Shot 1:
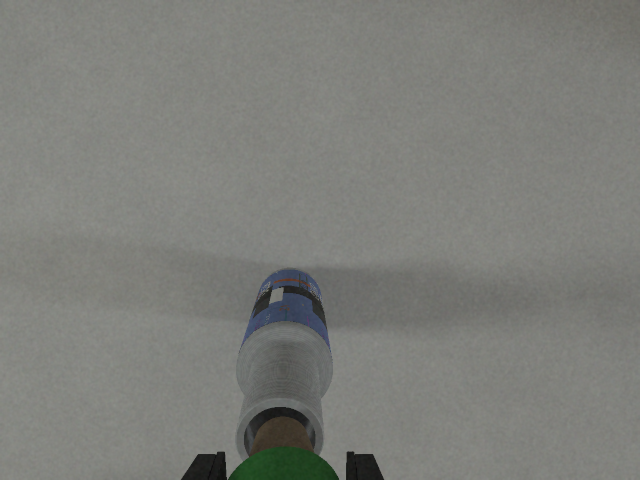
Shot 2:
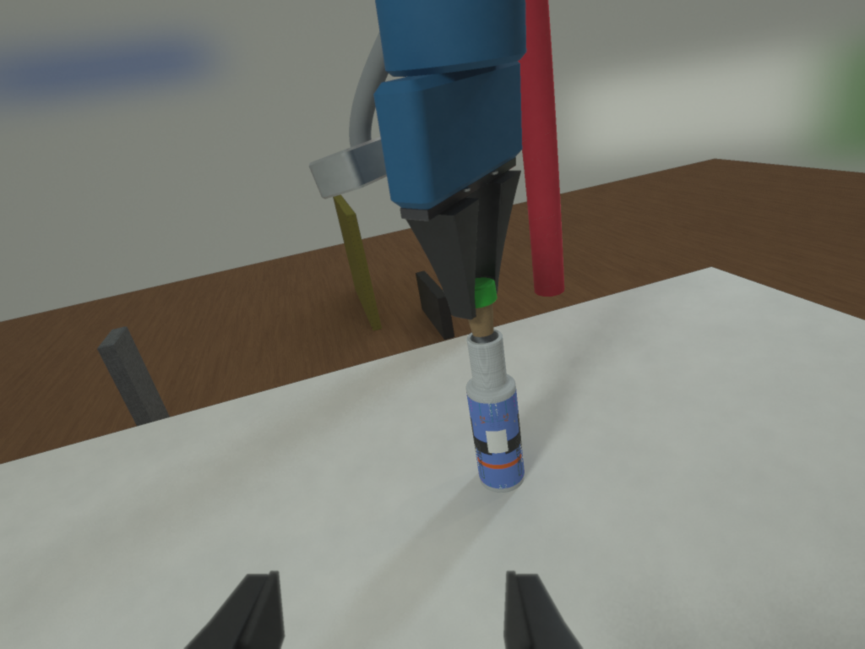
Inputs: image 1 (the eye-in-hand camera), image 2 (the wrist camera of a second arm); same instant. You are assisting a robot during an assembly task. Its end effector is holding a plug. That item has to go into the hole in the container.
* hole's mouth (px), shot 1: x=279, y=439
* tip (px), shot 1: x=281, y=442
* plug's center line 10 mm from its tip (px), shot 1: x=282, y=466
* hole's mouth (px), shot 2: x=484, y=336
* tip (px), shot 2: x=483, y=332
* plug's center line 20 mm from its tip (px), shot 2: x=478, y=304
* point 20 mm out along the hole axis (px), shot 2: x=481, y=309
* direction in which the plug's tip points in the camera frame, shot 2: [0.19, 0.92, 0.35]
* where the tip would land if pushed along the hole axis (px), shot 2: x=483, y=335
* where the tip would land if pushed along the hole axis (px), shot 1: x=282, y=436
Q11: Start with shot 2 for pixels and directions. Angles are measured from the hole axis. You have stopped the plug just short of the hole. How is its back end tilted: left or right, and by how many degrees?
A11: Left, 2°
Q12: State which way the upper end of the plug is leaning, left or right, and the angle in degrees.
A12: Left, 2 degrees
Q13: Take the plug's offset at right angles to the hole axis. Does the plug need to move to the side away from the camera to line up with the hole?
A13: No
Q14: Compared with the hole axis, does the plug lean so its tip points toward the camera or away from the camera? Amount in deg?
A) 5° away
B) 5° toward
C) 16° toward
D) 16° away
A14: B
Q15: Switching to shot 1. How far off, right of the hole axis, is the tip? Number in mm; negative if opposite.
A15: 0.5
